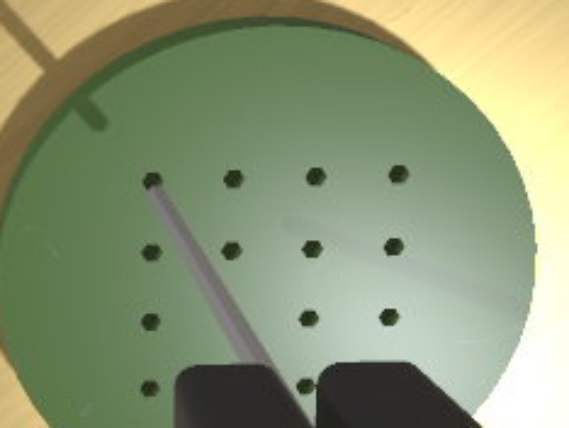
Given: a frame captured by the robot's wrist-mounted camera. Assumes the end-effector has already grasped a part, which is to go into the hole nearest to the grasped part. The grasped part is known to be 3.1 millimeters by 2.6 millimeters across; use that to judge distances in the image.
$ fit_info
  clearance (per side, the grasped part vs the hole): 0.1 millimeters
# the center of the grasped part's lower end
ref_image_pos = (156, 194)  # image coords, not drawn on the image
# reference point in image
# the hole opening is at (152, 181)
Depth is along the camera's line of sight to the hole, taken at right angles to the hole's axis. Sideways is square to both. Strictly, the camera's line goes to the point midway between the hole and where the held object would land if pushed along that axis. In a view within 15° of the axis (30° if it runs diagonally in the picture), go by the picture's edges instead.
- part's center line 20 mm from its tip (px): (188, 248)
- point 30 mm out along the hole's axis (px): (205, 266)
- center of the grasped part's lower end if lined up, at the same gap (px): (171, 211)
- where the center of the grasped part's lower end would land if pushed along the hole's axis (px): (139, 166)
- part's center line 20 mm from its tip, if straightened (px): (192, 254)

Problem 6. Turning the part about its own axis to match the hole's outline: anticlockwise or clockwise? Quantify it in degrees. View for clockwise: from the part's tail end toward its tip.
Unclear from this view: somewhere between 25° clockwise and 6° anticlockwise. A closer look or another angle would help.

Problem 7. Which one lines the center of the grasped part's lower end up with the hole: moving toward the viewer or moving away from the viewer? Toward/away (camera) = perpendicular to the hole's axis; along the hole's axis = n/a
away

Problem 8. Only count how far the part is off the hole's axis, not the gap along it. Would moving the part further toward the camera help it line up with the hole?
No

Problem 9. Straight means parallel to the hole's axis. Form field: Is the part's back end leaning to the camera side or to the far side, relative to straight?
The back end leans 3° to the camera side.

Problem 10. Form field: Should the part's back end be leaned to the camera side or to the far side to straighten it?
The back end should be leaned 3° to the far side.
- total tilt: 3°
